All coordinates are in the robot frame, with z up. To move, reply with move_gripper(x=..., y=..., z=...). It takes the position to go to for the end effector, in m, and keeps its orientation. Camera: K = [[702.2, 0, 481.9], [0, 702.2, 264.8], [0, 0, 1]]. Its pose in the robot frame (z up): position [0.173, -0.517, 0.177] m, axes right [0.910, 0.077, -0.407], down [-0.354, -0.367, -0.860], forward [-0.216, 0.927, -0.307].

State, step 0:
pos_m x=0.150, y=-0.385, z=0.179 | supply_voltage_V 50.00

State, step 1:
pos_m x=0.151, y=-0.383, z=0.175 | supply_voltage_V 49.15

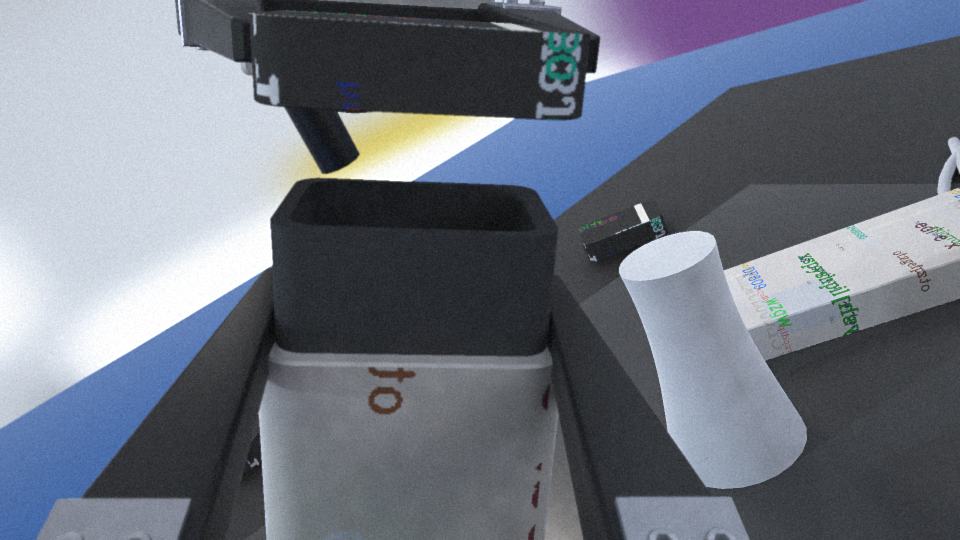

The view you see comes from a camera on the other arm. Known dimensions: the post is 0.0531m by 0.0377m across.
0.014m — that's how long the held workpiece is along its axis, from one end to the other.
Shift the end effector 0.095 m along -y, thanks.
move_gripper(x=0.151, y=-0.478, z=0.175)

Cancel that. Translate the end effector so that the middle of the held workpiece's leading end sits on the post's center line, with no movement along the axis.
move_gripper(x=0.151, y=-0.383, z=0.175)
